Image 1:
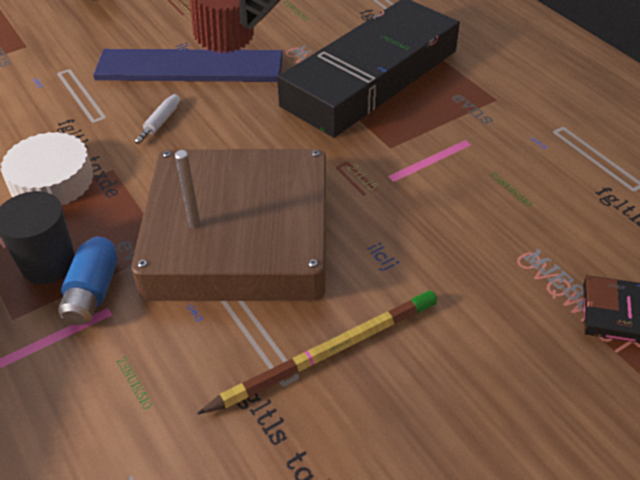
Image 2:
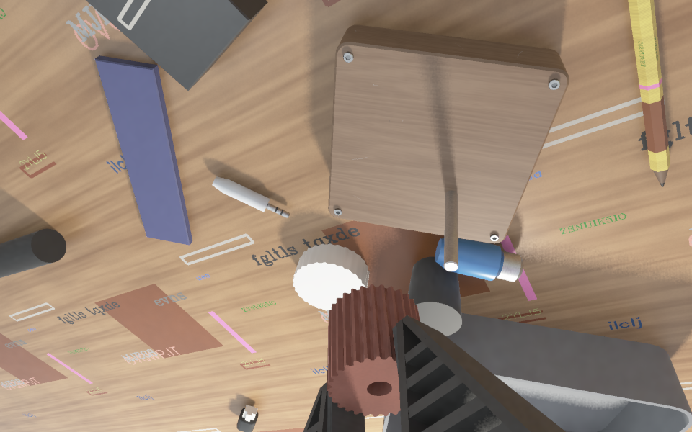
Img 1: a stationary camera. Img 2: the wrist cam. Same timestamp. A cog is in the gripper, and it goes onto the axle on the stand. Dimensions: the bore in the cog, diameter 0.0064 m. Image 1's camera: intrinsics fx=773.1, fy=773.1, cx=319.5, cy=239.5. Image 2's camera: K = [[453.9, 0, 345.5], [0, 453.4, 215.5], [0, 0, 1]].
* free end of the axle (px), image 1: (181, 153)
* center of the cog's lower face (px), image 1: (223, 31)
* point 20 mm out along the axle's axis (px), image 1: (174, 118)
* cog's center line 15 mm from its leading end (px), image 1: (222, 4)
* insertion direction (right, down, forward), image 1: [0.01, 0.68, 0.73]
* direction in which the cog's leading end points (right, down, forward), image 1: [-0.07, 0.53, 0.85]
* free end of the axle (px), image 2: (451, 267)
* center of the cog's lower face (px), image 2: (373, 316)
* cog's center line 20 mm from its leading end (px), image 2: (378, 376)
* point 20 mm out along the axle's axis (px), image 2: (450, 307)
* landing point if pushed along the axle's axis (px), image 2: (389, 215)
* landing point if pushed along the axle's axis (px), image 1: (233, 116)

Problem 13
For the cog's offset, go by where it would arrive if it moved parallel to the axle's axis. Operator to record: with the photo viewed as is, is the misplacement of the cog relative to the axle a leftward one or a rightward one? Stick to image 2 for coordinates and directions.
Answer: Leftward

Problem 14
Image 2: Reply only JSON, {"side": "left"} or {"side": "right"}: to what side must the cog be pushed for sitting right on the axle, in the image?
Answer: {"side": "right"}

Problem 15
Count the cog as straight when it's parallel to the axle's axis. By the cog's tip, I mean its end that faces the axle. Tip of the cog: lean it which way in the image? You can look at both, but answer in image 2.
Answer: Right

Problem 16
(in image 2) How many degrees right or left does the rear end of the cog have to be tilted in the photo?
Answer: 11° left.

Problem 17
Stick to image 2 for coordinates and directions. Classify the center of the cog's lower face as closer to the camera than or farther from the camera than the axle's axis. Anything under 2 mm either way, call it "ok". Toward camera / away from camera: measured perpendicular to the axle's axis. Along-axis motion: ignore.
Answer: closer

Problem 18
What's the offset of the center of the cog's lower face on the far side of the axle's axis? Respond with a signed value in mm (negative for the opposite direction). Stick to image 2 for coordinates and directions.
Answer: -24.3

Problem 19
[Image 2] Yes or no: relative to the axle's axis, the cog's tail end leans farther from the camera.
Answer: no
